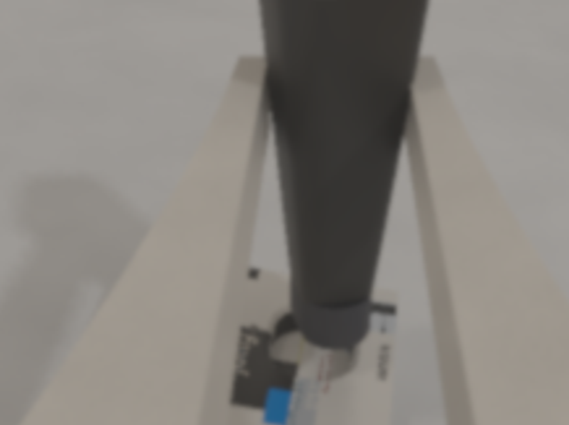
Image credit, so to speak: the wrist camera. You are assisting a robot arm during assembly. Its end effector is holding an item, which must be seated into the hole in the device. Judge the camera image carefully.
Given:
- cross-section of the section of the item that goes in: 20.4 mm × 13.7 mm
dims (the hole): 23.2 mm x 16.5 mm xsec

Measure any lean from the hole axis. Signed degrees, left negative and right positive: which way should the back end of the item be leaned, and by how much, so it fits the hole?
+6°

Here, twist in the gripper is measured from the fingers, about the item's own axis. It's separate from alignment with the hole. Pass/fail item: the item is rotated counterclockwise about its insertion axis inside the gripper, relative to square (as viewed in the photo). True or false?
True

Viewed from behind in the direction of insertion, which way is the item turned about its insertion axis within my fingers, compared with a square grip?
Anticlockwise

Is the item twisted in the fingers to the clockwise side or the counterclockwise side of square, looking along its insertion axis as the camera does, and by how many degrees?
the counterclockwise side, 16 degrees

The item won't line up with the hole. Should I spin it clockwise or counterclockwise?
Spin it 21° clockwise.

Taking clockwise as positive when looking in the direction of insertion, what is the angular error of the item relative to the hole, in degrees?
-21°

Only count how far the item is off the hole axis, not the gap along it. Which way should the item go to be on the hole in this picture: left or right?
left

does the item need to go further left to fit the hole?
yes
